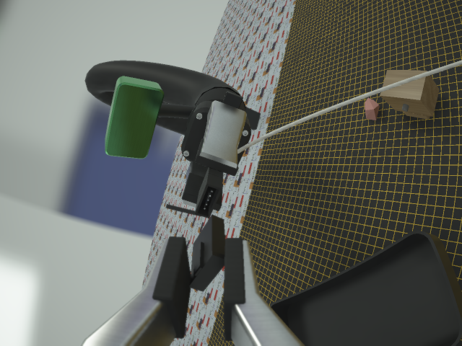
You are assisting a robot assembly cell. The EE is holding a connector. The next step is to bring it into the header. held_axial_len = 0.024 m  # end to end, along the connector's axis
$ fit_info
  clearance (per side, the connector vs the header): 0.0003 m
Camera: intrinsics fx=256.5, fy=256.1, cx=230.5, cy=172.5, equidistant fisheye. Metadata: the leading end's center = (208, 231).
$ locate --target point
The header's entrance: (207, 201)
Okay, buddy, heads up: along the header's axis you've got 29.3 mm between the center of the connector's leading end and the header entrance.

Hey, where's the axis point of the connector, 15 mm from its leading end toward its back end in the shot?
(207, 256)
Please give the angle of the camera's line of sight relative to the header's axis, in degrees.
35
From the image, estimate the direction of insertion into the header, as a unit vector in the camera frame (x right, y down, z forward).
[0.00, -0.48, 0.88]
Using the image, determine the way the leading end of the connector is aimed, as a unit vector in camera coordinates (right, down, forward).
[-0.06, -0.44, 0.89]
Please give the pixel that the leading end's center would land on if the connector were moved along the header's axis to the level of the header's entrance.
(212, 193)
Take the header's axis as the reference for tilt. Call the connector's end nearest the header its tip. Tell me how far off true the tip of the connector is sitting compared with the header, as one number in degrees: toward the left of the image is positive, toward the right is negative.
3°
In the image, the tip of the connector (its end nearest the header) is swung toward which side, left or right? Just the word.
left
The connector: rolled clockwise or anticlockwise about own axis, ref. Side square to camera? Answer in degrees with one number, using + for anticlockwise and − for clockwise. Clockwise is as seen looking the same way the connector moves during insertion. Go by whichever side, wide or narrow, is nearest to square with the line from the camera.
-26
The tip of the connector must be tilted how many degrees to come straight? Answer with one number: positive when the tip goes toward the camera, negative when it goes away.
+3°
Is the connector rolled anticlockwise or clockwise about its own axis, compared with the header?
clockwise
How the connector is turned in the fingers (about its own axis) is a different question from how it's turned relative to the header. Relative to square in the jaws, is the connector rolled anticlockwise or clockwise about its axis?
clockwise
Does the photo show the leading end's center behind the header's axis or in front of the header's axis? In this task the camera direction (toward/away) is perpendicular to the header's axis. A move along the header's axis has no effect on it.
in front
